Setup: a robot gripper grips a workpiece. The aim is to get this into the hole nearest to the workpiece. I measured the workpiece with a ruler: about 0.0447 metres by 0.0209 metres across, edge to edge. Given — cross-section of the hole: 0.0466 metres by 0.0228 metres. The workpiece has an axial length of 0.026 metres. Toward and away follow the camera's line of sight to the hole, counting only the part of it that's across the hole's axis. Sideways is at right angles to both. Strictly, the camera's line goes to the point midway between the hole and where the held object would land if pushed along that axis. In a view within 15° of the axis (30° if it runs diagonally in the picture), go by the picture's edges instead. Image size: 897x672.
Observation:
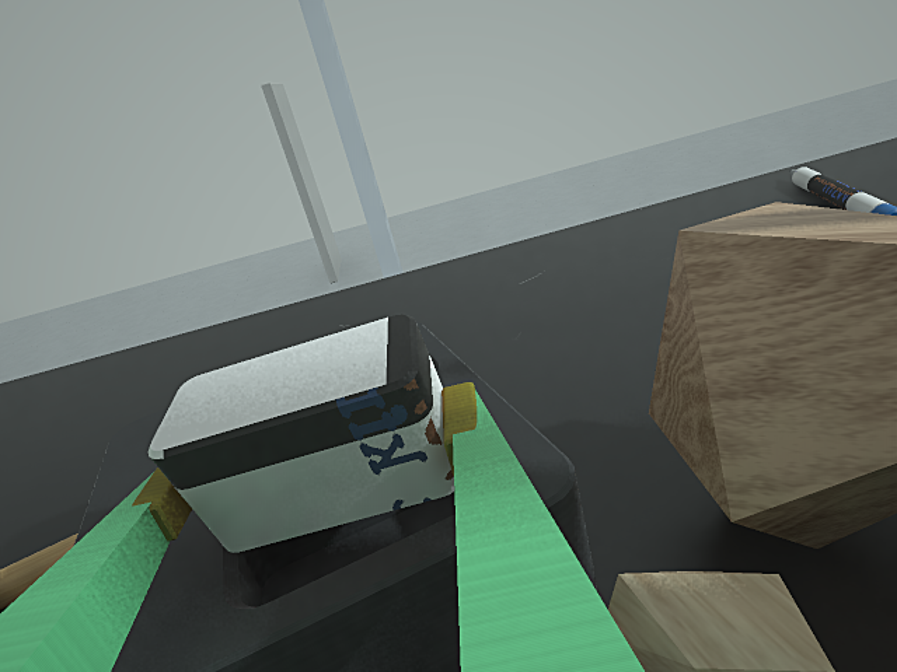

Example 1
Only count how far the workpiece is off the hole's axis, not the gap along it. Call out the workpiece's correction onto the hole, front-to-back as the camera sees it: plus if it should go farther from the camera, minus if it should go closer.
-1.4 mm

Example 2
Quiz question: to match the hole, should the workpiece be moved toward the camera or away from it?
Toward it

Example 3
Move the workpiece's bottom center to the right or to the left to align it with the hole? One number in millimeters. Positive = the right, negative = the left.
0.4

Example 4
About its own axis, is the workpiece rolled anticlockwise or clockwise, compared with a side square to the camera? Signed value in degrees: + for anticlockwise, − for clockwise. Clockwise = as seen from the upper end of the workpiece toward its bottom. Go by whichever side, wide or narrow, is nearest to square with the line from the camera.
-25

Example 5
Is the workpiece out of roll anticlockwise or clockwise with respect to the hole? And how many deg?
Clockwise, 20°

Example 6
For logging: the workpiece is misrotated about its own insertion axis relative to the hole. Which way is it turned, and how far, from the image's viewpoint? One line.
clockwise 20 degrees

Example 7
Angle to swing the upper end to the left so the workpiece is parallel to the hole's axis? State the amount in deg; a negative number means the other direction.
-7

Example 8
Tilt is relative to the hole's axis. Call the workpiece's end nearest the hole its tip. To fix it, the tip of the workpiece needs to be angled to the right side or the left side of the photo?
It needs to be angled to the left side.

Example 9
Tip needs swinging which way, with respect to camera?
Toward the camera.

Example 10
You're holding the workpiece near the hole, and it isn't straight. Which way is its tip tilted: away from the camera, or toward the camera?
away

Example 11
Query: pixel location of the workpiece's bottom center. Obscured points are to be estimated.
(346, 482)

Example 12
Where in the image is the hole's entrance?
(357, 506)

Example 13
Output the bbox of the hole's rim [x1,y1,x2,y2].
[232, 429, 494, 608]

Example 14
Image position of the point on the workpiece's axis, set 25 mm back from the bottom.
(286, 380)

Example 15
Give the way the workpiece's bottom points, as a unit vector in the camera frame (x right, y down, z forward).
[0.29, 0.79, 0.53]

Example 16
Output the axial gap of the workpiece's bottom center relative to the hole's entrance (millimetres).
5.0 mm

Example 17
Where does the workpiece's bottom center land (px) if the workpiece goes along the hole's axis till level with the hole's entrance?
(354, 502)
